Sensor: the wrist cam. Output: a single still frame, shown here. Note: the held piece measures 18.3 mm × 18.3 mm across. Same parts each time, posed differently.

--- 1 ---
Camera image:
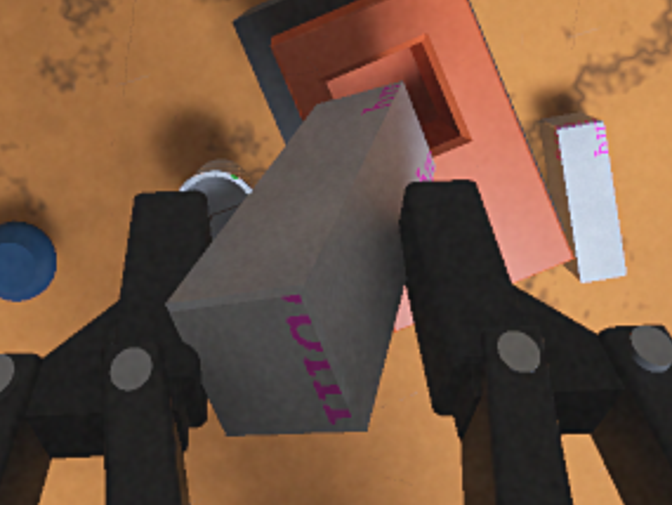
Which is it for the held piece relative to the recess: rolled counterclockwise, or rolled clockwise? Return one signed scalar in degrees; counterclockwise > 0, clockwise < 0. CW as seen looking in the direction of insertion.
-2

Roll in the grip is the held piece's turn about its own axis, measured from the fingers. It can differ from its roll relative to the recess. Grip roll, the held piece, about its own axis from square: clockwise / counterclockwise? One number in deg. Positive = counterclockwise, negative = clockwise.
22

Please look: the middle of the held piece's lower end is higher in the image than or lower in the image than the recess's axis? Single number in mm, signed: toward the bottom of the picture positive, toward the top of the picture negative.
3.3

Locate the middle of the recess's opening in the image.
(395, 110)

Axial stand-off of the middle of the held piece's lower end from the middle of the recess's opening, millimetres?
Can't tell exactly when looking along the axis: probably 0 to 15 mm. A look from the side would help.

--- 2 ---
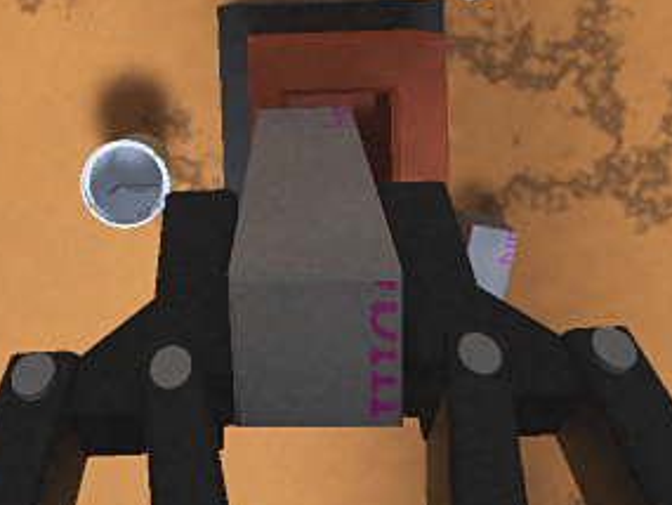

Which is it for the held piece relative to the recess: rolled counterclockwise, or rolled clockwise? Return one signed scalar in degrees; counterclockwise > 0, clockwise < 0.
0

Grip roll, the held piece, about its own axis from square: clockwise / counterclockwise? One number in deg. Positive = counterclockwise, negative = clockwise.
0

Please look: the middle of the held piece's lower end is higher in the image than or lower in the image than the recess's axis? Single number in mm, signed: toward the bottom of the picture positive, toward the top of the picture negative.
0.0

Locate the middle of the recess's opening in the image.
(341, 147)

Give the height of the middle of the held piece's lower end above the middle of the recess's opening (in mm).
3.2

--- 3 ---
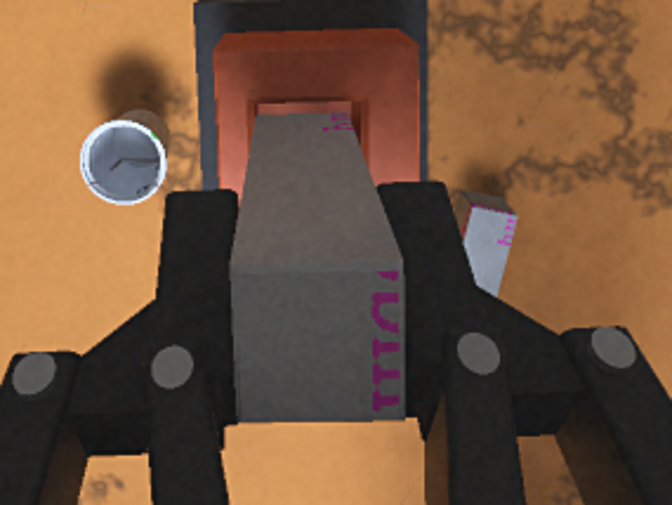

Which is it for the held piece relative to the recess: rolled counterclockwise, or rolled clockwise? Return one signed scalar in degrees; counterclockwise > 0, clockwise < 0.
0

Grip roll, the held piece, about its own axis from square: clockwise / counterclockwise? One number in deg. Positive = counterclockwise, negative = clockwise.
0

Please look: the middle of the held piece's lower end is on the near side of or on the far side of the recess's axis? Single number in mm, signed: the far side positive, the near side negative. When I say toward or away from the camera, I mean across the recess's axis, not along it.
-0.4

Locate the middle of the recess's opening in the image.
(308, 156)

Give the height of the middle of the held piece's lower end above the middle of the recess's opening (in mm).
1.1

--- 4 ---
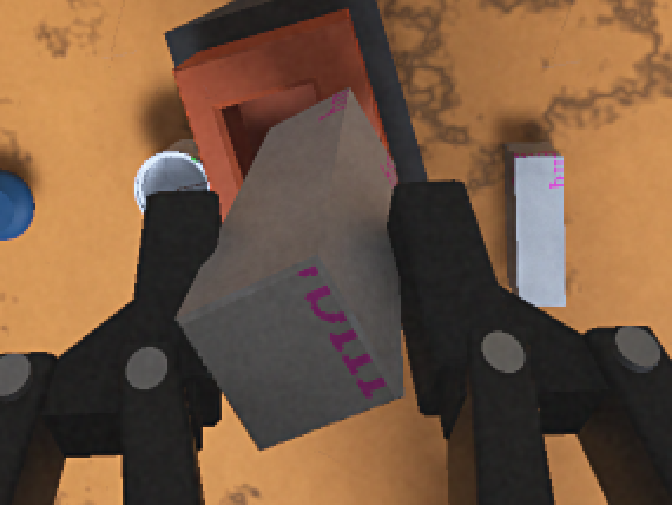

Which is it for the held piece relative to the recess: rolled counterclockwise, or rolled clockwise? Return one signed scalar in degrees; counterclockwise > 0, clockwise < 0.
13

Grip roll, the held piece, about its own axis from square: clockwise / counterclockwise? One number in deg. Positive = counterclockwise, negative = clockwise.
29

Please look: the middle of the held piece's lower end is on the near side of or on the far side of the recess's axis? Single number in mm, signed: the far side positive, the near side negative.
-6.1

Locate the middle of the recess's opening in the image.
(279, 143)

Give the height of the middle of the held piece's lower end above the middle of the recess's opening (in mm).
13.2

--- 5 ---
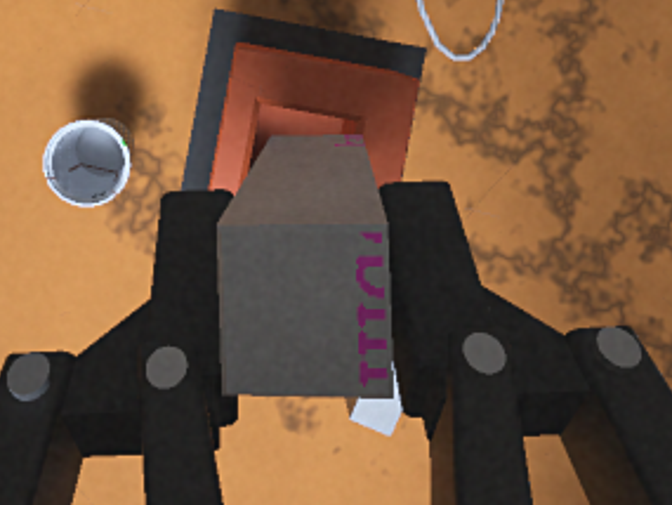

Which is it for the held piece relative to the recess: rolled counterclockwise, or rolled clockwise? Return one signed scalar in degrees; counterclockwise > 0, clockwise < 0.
13

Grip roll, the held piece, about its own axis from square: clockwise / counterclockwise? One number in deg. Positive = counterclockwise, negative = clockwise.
0

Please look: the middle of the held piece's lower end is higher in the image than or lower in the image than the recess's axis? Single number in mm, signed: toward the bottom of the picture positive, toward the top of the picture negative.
1.3

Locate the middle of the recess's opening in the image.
(300, 162)

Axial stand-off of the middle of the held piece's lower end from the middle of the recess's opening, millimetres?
Can't tell exactly when looking along the axis: probably 3 to 19 mm. A look from the side would help.

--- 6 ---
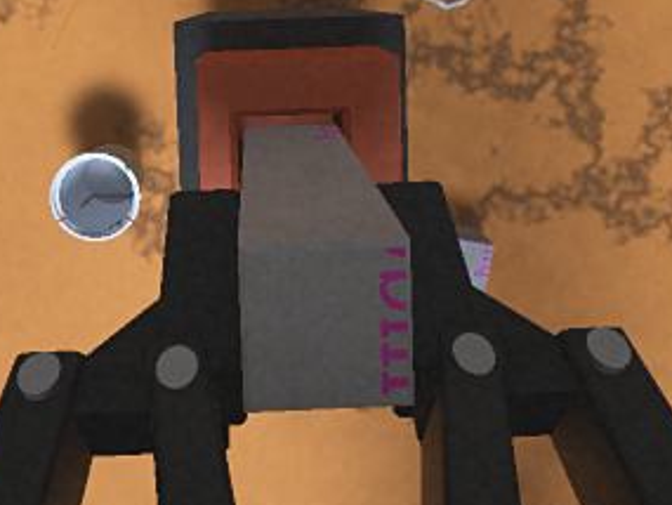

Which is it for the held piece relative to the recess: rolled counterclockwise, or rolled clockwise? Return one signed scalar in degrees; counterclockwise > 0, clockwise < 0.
0

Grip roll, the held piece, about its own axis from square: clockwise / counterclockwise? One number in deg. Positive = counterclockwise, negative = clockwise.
0

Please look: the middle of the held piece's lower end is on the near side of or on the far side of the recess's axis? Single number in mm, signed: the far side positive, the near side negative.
0.0

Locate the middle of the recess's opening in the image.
(291, 169)

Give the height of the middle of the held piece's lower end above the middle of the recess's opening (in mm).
0.2

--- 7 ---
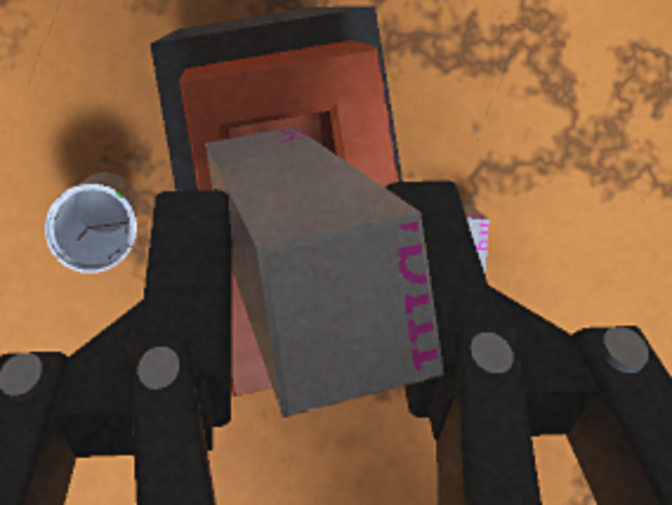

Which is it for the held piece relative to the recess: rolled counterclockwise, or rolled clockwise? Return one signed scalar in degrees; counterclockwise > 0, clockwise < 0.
-1

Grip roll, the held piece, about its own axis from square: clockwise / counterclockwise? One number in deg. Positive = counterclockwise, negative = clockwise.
7

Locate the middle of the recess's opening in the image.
(287, 172)

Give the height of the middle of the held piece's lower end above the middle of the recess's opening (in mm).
2.0

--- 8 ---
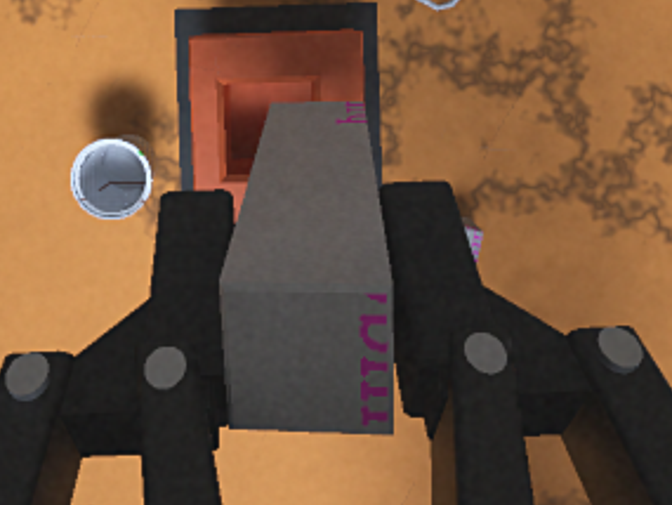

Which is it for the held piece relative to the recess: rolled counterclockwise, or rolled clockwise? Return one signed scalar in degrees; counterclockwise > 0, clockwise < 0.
0

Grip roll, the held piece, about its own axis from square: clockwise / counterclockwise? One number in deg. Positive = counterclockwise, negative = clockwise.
1

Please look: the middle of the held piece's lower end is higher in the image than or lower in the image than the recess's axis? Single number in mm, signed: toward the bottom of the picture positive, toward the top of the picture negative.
-0.7

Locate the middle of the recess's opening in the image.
(269, 129)

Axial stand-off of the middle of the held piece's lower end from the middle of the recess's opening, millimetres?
Can't tell exactly when looking along the axis: probably 15 to 31 mm. A look from the side would help.
